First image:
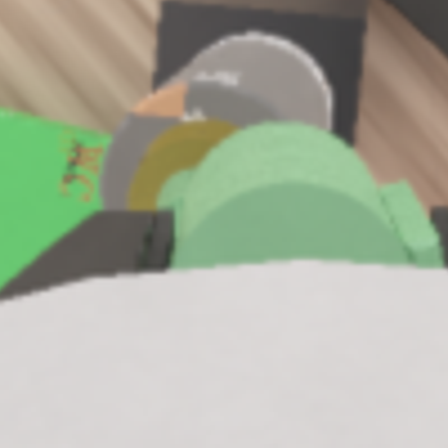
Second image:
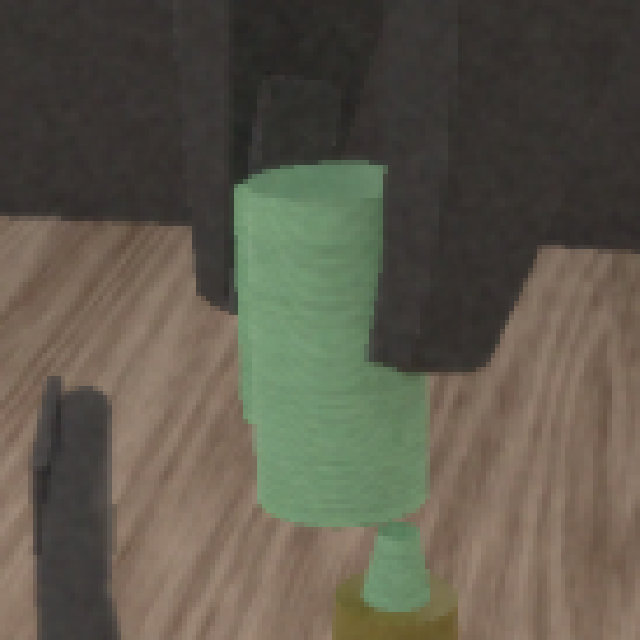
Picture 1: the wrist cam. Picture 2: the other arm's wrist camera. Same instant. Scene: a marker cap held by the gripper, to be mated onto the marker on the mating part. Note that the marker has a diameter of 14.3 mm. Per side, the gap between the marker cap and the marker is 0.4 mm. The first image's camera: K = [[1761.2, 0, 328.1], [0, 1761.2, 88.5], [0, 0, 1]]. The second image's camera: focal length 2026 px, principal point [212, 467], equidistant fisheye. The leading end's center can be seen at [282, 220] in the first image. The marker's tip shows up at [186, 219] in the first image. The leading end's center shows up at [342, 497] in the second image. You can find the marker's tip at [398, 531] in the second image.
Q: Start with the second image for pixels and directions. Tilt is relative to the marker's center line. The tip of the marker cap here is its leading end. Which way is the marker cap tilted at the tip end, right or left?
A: Right
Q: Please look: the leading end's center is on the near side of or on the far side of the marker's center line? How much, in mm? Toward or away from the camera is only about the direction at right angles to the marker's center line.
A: 6 mm to the far side
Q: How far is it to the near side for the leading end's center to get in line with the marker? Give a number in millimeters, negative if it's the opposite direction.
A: 6
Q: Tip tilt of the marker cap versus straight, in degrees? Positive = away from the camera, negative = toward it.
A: -4°
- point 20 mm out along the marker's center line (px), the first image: [159, 261]
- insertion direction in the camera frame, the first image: [0.03, -0.09, 1.00]
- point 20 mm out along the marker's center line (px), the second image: [403, 347]
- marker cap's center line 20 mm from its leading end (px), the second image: [337, 313]
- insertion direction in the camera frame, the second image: [0.01, 0.92, 0.40]
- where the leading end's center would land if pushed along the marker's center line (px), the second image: [342, 503]
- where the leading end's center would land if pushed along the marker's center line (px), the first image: [282, 219]
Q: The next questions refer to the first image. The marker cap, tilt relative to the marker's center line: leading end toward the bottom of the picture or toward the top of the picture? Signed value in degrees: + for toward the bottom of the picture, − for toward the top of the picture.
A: -1
